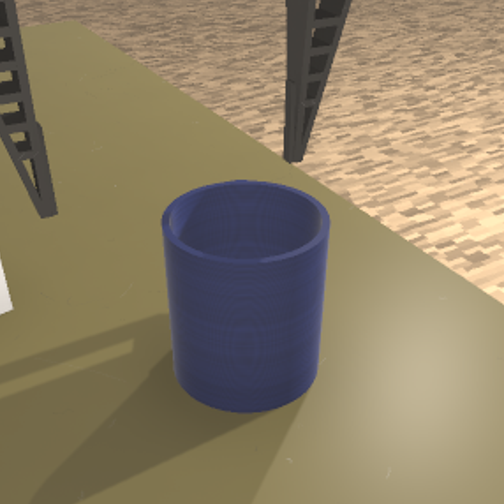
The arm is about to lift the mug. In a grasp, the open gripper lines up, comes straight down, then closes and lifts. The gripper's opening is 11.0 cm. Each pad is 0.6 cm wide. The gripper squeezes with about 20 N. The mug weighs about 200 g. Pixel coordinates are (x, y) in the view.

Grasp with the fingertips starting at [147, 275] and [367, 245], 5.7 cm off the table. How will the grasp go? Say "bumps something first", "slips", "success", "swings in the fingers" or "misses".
success
